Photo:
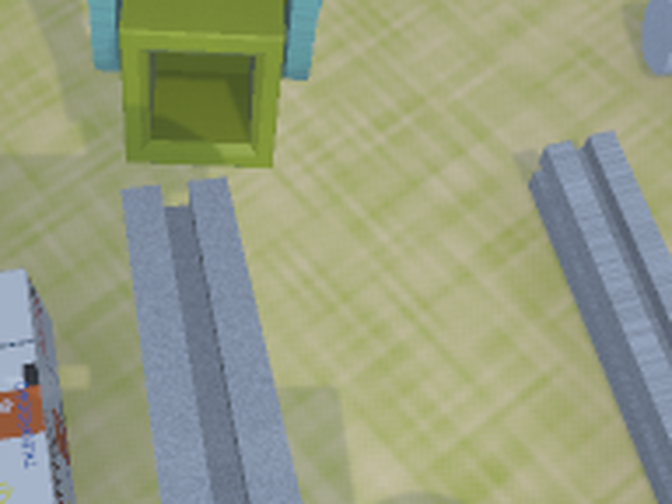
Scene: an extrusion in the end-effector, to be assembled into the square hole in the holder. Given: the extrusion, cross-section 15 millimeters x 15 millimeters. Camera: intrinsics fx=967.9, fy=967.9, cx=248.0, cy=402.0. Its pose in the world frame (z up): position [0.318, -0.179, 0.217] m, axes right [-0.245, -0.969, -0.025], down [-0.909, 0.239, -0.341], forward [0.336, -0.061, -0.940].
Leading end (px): [177, 223]
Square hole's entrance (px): [200, 105]
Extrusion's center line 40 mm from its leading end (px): [216, 442]
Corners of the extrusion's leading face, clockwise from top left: [120, 189], [226, 176], [229, 254], [132, 266]
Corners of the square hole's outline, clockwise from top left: [147, 56], [255, 62], [249, 149], [150, 145]
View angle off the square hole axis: 36°
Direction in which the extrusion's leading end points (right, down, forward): [-0.16, -0.78, 0.61]
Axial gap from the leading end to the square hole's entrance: 16.4 mm
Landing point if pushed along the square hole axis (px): [181, 151]
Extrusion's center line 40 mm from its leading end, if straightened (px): [165, 448]
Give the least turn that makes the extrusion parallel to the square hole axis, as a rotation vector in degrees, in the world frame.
[-3, 0, -9]
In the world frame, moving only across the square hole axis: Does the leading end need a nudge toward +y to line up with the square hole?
No
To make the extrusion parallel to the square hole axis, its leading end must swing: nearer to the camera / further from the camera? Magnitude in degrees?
Nearer, 1°
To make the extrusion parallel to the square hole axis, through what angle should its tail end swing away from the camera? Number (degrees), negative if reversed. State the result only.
1
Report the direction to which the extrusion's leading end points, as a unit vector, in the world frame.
[0.95, -0.07, -0.30]
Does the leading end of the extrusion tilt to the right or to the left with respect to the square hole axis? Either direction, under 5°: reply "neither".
Left
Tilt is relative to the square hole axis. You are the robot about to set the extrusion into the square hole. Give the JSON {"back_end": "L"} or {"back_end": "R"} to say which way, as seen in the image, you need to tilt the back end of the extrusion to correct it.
{"back_end": "L"}
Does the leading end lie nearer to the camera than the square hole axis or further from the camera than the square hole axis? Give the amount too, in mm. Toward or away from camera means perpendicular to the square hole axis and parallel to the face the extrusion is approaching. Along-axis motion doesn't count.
Further, 8.9 mm
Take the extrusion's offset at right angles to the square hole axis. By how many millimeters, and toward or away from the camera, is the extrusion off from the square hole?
8.9 mm away from the camera.
